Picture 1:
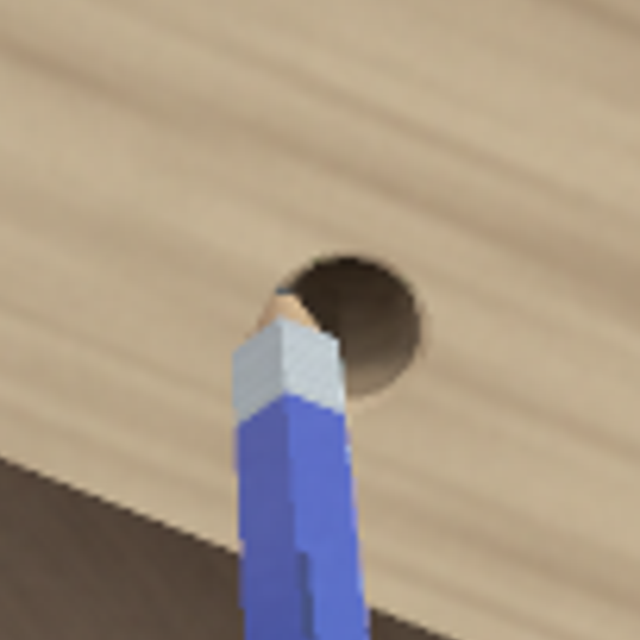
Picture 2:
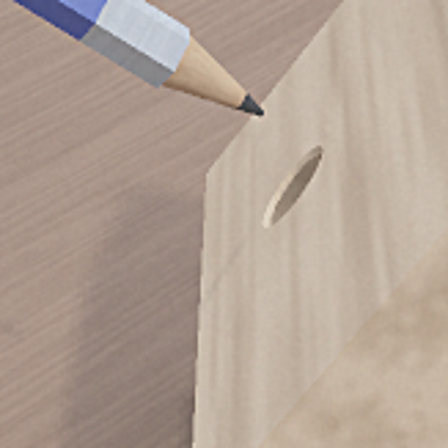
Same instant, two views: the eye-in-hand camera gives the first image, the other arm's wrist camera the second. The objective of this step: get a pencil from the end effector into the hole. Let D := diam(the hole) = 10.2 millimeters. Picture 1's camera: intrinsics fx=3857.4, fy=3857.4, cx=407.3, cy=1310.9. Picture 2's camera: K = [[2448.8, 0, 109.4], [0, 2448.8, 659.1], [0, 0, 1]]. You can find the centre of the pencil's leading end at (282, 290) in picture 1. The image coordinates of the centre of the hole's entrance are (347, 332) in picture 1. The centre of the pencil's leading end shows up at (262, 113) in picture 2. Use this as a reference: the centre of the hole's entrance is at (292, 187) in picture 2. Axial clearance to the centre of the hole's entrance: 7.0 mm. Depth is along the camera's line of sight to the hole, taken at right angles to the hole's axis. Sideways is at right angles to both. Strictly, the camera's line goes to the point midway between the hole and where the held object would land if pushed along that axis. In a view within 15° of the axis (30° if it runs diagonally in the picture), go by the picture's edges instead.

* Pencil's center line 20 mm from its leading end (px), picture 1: (291, 422)
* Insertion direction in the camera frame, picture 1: [0.00, -0.56, 0.83]
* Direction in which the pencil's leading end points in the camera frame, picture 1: [-0.06, -0.63, 0.78]
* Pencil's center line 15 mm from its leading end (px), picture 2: (158, 49)
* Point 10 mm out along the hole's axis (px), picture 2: (225, 139)
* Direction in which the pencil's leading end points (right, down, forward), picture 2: [0.84, 0.43, 0.32]
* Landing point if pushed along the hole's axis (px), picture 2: (308, 147)
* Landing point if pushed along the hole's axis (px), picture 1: (284, 255)
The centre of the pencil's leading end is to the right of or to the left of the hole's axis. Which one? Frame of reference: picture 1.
Left
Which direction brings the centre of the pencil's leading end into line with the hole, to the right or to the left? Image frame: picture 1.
Right
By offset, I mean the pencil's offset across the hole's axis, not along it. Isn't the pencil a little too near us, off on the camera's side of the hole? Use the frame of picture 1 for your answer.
Yes
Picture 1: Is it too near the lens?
Yes
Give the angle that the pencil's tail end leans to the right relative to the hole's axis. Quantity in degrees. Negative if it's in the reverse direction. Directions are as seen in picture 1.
3
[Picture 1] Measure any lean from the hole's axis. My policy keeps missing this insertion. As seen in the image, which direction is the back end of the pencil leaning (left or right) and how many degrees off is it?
Right, 3 degrees
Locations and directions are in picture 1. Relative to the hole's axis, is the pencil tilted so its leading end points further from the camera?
No
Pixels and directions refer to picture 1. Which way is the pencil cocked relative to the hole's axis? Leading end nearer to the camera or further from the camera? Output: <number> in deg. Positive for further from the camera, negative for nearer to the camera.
-4
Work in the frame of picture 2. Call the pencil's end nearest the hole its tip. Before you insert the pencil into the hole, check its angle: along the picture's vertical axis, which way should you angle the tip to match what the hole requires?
Down
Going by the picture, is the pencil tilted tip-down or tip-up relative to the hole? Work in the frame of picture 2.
tip-up
